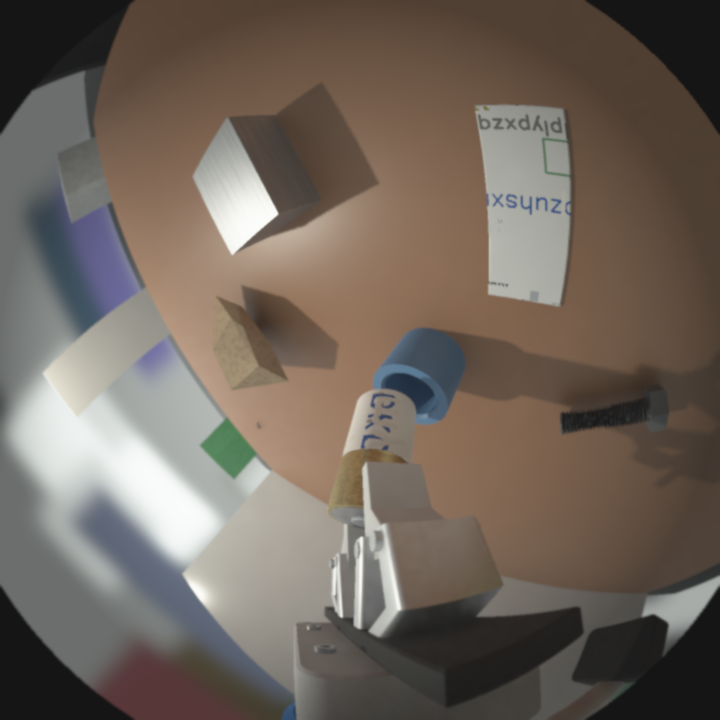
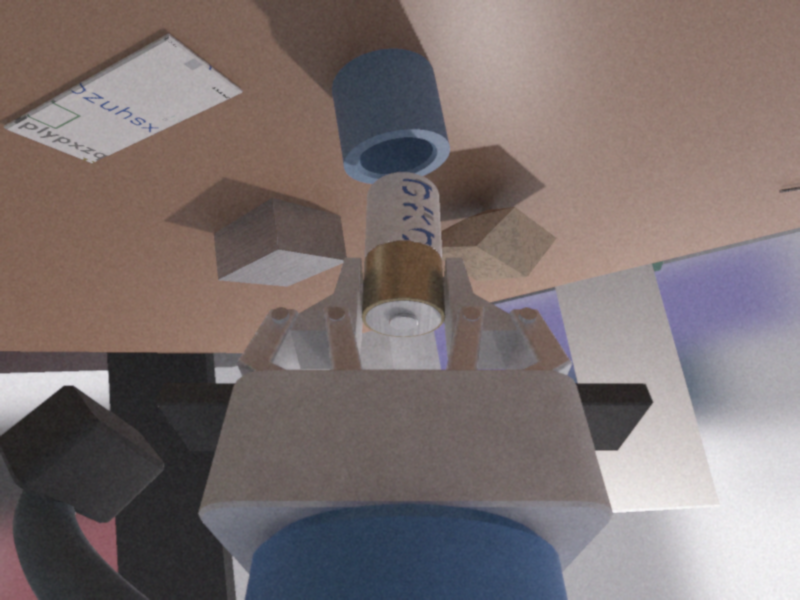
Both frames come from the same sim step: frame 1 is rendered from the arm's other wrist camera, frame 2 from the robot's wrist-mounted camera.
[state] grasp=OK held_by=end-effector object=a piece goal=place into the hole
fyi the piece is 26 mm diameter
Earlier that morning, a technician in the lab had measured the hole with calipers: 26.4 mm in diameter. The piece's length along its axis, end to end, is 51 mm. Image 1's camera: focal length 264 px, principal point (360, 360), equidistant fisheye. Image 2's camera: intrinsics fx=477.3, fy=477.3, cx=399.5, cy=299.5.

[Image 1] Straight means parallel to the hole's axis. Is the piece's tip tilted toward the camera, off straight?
No.
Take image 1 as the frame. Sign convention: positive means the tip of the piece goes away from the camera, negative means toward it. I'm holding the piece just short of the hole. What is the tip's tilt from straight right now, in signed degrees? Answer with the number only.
11
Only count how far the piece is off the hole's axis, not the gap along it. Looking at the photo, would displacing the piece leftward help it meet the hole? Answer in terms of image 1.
No
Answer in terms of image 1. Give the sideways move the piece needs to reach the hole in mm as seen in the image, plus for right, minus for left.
+5.7 mm
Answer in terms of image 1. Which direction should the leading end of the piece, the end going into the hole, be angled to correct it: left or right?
right
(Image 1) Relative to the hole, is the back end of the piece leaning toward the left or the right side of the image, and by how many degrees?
Toward the right side, 18 degrees
